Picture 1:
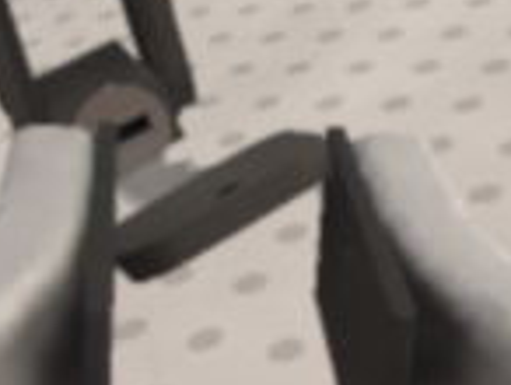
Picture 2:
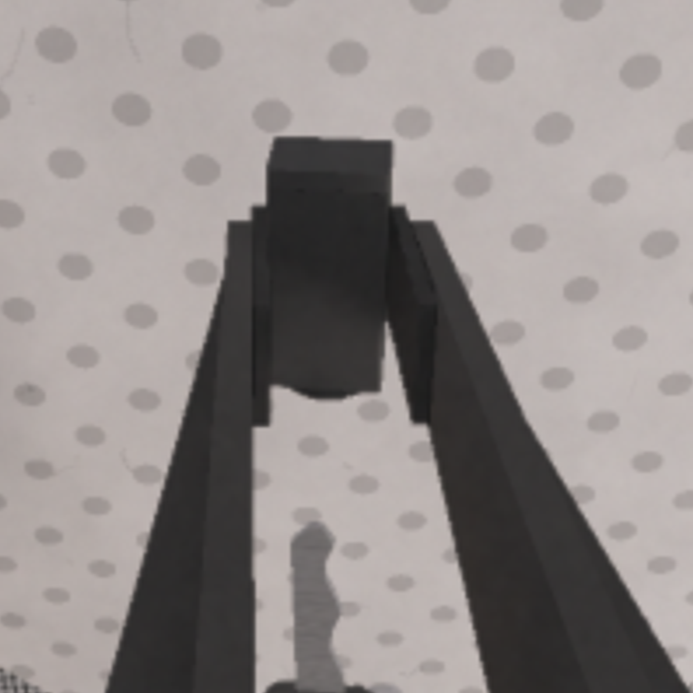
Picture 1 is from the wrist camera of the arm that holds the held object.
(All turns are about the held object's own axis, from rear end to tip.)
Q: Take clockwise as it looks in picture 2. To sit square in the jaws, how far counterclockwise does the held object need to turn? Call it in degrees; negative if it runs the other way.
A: 30.8
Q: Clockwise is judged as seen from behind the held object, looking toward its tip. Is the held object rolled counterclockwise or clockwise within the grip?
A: counterclockwise
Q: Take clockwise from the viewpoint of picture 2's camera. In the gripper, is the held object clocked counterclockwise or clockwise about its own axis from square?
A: clockwise
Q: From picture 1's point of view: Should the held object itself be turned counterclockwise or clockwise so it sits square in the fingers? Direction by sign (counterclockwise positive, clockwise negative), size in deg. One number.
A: -30.8
